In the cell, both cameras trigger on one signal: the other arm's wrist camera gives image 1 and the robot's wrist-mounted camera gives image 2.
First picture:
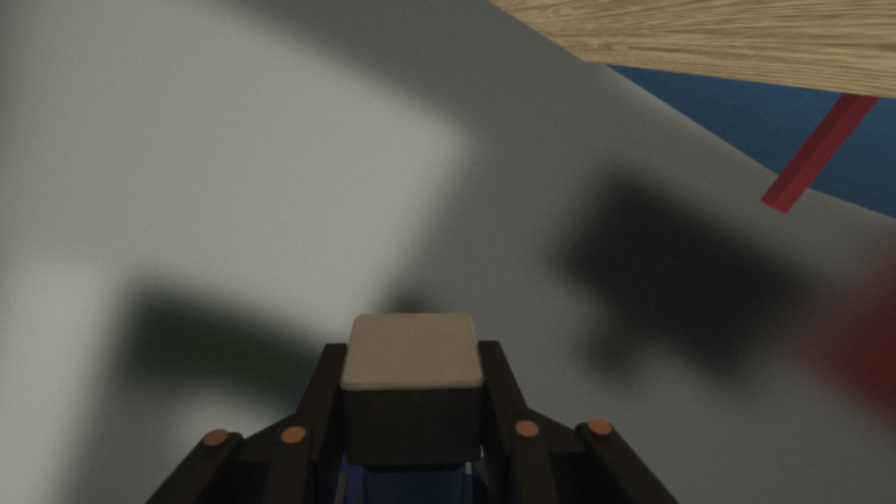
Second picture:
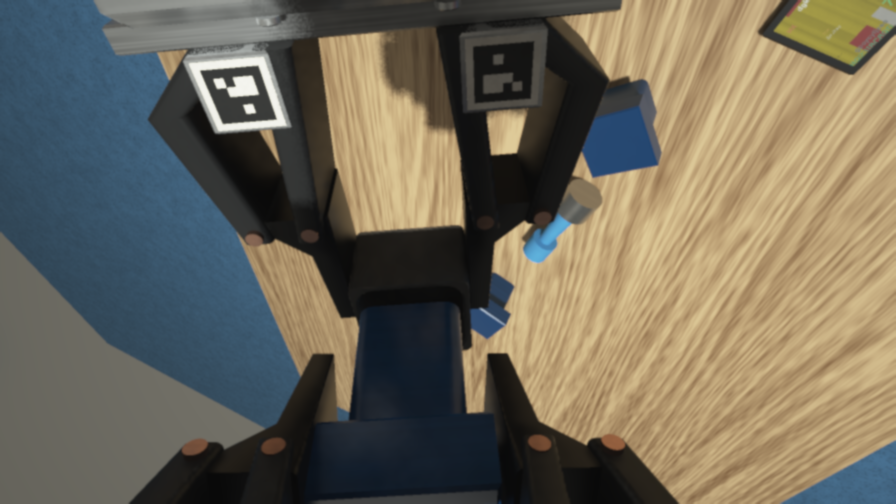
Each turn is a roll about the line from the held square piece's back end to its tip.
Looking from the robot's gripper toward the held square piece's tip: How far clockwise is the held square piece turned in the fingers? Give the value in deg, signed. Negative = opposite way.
-7
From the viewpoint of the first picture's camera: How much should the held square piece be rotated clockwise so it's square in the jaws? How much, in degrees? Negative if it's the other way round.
-7
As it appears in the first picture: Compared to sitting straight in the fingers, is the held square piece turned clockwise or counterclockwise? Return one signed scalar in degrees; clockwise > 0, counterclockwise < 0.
7
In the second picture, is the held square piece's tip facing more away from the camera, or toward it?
away
